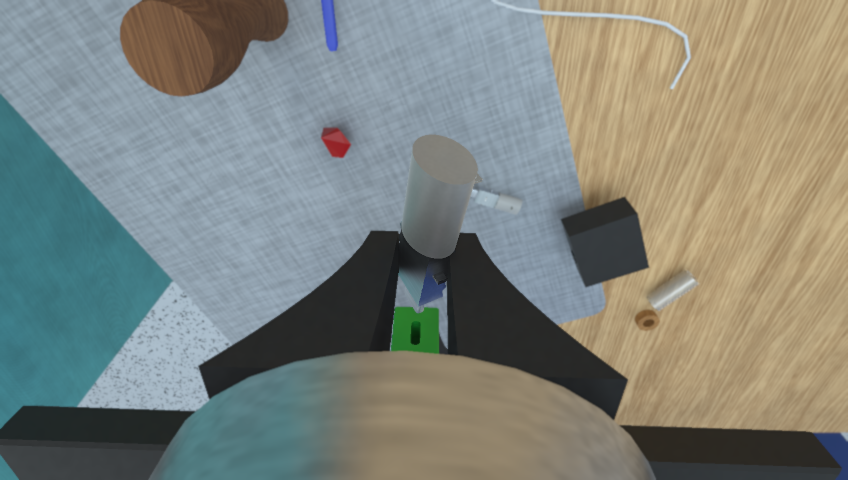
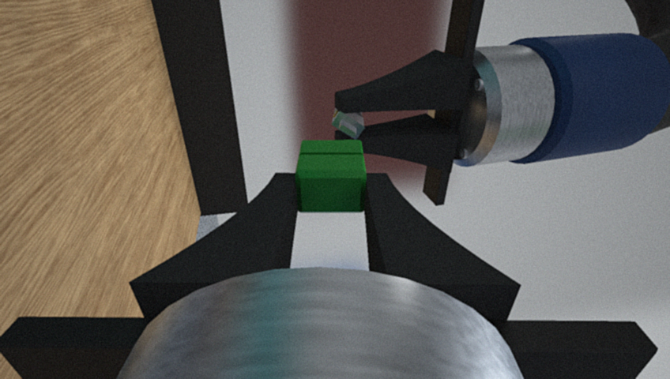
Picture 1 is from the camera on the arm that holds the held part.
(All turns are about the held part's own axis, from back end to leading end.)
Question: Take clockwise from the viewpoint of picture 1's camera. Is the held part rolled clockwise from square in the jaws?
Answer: No
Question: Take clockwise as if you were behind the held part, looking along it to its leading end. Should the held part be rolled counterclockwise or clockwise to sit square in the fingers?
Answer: Clockwise
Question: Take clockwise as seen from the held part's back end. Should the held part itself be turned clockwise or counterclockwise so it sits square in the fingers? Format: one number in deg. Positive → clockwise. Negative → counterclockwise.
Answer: +31.3
